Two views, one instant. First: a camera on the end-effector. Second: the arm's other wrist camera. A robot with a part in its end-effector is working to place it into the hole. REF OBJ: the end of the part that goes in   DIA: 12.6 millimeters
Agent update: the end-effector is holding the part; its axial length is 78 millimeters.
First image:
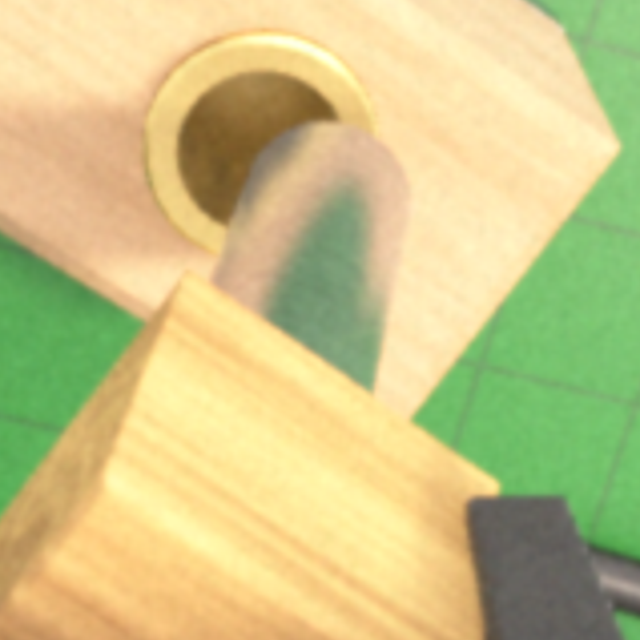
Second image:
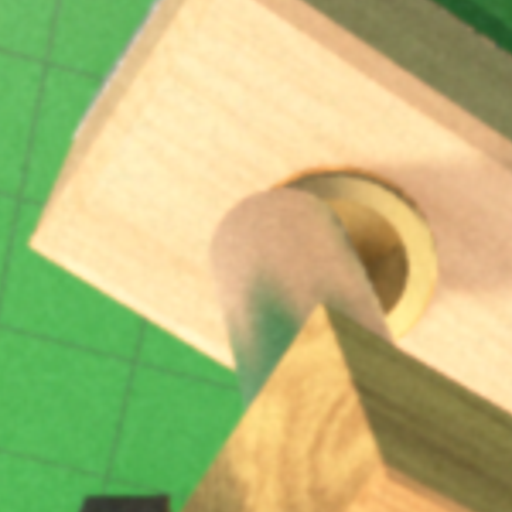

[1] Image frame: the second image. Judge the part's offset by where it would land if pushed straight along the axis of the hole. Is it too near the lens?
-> Yes

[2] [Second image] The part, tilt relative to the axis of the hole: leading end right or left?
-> Left

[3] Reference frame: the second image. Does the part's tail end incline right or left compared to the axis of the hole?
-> Right

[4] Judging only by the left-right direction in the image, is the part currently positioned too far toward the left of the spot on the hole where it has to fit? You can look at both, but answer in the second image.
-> Yes

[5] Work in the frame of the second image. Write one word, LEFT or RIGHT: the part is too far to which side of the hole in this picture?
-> LEFT

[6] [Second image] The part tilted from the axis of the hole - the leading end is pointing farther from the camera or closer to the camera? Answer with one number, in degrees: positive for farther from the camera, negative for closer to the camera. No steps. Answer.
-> 1.8

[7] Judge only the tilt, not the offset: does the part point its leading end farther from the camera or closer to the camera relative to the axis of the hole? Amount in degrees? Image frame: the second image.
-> 1.8° farther

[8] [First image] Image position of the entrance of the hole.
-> [262, 153]

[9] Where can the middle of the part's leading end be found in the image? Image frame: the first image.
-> [331, 194]

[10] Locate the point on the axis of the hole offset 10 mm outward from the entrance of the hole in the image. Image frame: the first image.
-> [266, 198]

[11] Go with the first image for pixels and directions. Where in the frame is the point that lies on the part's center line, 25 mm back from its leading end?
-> [293, 323]

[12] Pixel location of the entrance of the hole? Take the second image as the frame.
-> [337, 268]

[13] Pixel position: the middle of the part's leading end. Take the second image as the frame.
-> [277, 250]

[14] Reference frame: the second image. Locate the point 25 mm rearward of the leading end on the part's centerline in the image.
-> [314, 354]

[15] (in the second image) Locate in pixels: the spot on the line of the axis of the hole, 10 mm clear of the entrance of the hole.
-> [334, 308]

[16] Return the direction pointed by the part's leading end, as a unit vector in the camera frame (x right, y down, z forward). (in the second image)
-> [-0.21, -0.44, 0.87]

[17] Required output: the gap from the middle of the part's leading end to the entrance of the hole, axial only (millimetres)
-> 2.2

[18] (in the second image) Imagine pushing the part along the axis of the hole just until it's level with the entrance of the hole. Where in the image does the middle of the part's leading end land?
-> [279, 242]

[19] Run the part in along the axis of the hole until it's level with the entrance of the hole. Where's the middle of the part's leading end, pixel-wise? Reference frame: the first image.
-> [329, 185]
